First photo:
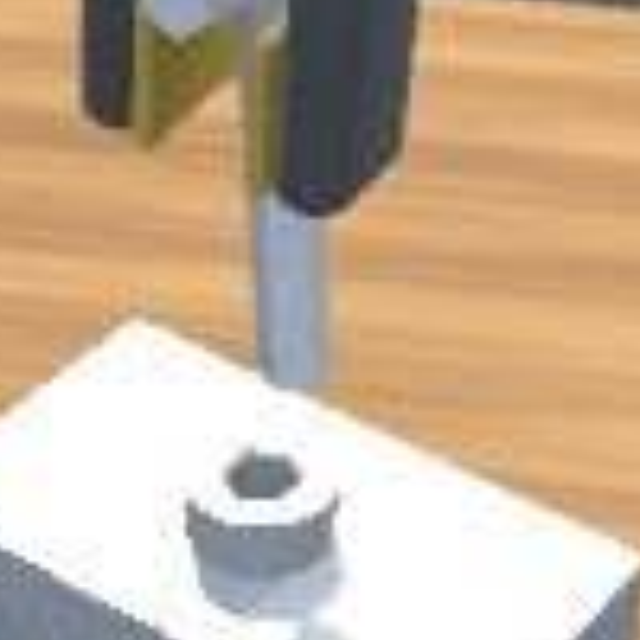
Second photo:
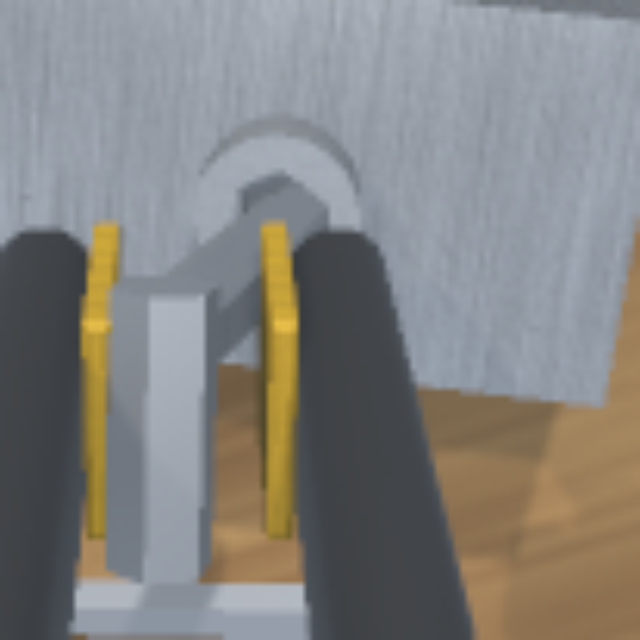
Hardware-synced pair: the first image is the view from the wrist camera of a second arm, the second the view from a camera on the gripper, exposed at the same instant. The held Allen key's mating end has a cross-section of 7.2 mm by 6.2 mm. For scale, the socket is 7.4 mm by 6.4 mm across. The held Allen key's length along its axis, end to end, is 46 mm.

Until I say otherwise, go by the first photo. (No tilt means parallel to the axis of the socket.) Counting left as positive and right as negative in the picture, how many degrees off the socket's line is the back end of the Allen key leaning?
4.0°
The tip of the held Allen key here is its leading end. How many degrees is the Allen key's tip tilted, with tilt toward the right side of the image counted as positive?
4.0°
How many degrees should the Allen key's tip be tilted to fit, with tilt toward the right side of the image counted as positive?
-4.0°
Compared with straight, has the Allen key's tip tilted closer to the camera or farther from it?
Closer to the camera.
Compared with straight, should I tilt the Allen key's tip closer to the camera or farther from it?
Farther from the camera.
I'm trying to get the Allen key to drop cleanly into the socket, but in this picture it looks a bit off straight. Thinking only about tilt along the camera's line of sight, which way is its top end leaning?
Away from the camera
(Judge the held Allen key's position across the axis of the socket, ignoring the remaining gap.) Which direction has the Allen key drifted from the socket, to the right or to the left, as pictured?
It has drifted to the right.
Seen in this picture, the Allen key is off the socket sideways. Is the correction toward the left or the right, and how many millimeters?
Toward the left, 3.2 mm
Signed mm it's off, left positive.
-3.2 mm
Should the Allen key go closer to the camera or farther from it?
Closer
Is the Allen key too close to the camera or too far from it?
Too far
